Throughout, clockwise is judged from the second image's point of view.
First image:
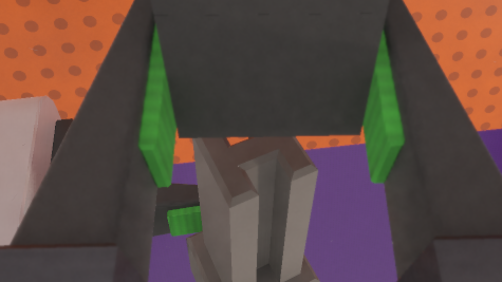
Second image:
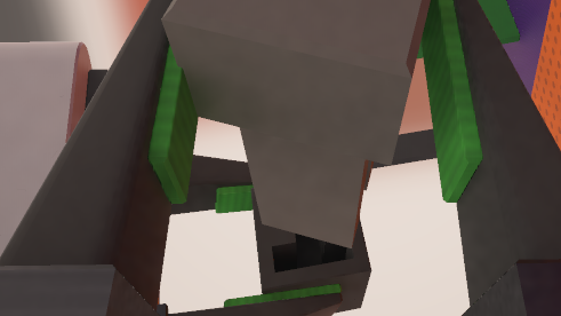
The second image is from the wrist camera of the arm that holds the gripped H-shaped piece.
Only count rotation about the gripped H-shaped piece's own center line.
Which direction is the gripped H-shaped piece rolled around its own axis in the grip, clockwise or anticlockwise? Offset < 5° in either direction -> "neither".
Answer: clockwise
